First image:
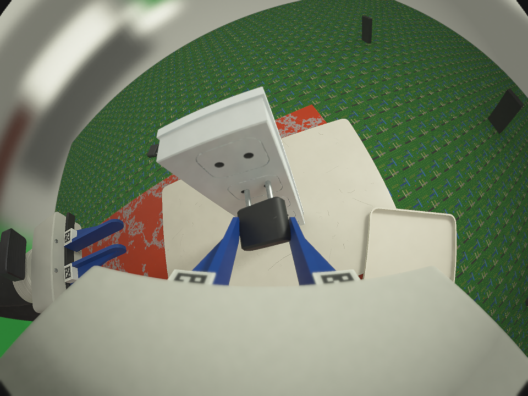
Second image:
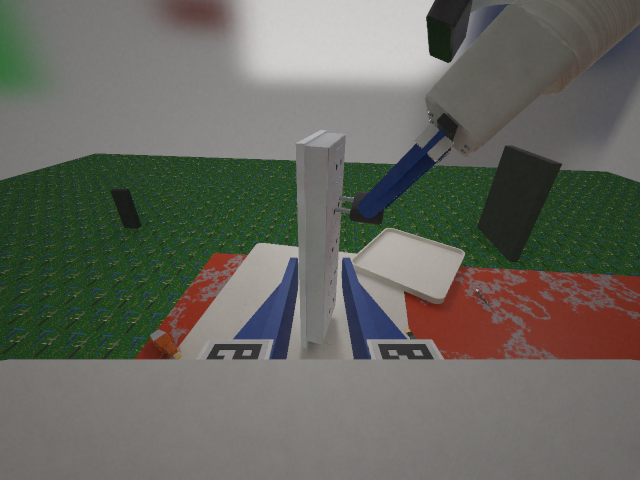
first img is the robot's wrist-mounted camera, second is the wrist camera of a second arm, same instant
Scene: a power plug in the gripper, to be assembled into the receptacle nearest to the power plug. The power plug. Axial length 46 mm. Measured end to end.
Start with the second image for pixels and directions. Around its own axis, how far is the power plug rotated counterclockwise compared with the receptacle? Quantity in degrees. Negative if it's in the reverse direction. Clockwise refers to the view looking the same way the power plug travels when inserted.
15
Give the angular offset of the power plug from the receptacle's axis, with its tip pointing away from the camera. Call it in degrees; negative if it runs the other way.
0
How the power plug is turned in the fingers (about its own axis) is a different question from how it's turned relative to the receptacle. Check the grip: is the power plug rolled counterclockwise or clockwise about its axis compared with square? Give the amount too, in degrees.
30° counterclockwise
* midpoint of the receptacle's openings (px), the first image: x=255, y=188
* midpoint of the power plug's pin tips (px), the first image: x=256, y=186
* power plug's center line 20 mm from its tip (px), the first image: x=260, y=210
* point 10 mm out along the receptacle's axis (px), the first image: x=257, y=200
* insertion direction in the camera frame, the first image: [-0.15, -0.91, 0.39]
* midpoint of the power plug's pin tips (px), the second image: x=337, y=203
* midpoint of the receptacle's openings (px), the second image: x=336, y=208
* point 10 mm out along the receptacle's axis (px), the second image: x=346, y=209
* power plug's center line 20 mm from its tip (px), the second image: x=357, y=206
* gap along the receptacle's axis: 0 mm
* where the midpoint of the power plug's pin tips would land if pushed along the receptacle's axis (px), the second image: x=337, y=203
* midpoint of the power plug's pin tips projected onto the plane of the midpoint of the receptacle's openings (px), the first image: x=256, y=185
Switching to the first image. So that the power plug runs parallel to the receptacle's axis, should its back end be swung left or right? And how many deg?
0°
